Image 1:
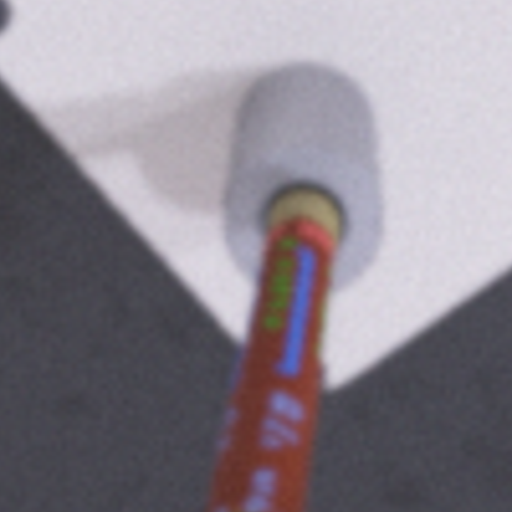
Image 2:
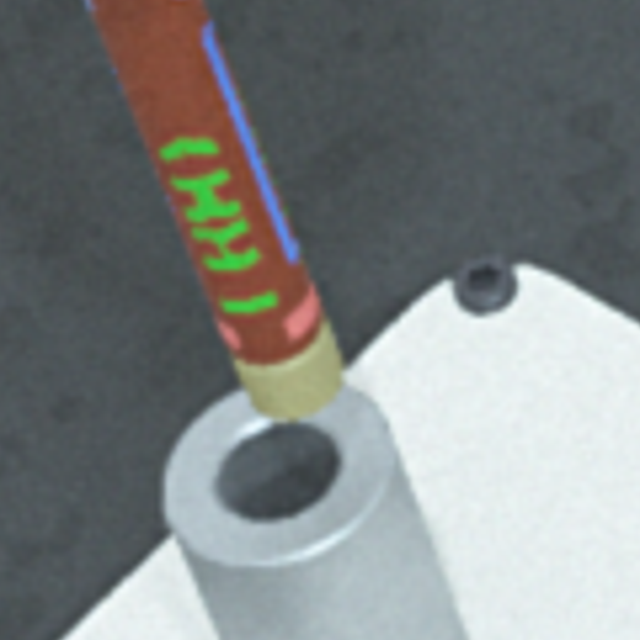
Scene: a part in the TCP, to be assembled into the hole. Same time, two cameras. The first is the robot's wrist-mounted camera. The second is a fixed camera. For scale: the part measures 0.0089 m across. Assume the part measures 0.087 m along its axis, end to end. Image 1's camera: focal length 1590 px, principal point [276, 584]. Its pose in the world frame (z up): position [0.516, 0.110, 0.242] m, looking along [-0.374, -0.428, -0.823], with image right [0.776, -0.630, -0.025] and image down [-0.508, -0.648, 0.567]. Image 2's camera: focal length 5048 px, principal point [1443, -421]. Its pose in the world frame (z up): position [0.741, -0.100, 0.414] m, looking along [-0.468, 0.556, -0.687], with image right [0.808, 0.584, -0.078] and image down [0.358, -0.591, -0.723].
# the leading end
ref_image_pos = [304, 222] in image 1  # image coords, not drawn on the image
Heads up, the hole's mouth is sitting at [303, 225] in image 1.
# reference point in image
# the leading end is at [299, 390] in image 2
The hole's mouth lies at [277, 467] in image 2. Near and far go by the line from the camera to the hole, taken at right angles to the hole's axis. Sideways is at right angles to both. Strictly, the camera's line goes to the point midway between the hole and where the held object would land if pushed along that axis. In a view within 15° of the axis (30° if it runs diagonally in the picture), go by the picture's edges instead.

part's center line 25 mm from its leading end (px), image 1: [289, 309]
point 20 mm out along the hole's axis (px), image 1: [301, 287]
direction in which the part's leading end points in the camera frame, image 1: [0.08, -0.58, 0.81]
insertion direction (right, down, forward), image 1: [0.02, -0.57, 0.82]
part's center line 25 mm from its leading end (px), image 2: [227, 208]
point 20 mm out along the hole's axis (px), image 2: [224, 335]
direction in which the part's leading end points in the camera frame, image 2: [0.11, 0.75, 0.65]
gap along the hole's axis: 10 mm
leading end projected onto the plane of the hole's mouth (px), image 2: [325, 457]
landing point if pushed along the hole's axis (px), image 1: [305, 192]
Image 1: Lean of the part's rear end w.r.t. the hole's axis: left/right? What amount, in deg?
3° left
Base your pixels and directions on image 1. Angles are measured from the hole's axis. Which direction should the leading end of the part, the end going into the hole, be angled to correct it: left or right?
left
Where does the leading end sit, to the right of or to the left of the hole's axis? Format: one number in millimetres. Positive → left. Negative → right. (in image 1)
0
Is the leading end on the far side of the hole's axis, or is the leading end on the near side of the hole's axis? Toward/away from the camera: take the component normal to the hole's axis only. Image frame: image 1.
near side
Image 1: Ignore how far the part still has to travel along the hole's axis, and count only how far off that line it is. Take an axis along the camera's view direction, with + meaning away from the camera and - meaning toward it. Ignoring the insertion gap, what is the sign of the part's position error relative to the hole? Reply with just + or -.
-
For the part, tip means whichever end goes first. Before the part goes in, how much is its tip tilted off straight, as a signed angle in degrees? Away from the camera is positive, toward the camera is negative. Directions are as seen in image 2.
-3°
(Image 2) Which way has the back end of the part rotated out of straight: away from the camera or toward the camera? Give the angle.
Away from the camera, 3°
